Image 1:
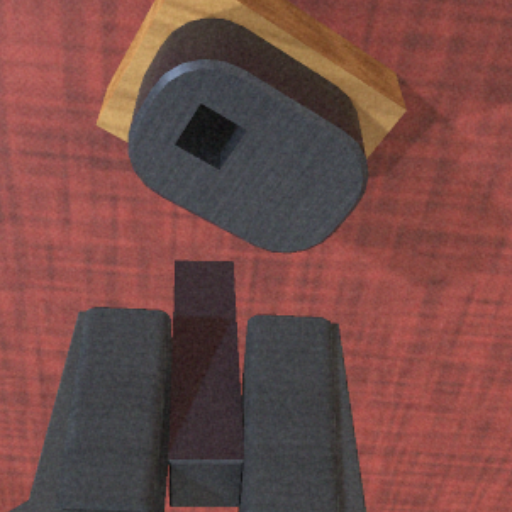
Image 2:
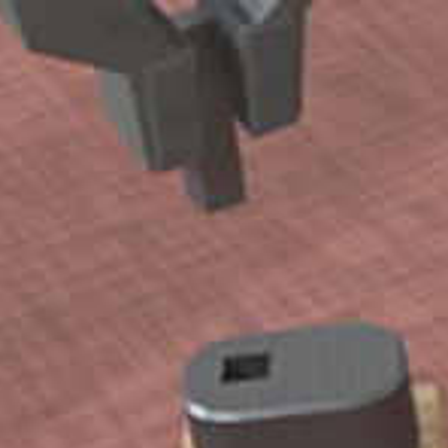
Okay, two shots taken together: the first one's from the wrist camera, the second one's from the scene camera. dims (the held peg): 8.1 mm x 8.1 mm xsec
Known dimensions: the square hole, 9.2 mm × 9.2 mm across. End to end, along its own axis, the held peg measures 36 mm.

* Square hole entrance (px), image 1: [210, 137]
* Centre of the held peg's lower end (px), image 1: [203, 282]
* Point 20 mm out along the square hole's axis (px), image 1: [205, 199]
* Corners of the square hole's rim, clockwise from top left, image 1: [200, 103], [247, 130], [219, 169], [174, 144]
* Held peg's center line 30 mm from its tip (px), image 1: [205, 442]
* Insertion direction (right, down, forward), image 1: [0.01, -0.67, 0.74]
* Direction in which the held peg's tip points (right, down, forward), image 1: [-0.05, -0.67, 0.74]
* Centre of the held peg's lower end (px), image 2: [217, 200]
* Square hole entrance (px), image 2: [246, 367]
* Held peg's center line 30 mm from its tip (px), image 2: [193, 50]
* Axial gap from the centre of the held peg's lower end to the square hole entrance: 38 mm
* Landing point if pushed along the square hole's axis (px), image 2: [255, 372]
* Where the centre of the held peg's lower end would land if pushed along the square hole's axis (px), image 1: [214, 151]
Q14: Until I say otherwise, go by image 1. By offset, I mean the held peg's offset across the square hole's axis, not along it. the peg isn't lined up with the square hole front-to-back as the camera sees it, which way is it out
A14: back, away from the camera
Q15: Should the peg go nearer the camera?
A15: Yes
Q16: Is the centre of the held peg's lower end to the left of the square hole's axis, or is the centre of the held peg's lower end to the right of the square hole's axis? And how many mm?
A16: Right, 1 mm
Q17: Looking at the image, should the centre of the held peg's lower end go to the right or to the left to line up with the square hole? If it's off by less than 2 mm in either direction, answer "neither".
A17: neither
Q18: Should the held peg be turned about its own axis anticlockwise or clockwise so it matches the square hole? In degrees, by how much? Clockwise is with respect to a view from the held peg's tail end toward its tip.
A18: Clockwise, 29°
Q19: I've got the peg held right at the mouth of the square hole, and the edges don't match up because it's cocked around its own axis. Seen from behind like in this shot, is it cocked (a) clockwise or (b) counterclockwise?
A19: b
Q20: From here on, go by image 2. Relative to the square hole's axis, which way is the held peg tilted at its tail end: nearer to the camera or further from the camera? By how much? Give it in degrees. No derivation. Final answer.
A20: Further, 1°
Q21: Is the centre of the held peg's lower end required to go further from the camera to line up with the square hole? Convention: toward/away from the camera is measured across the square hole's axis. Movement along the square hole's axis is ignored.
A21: Yes
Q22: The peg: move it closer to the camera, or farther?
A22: Farther
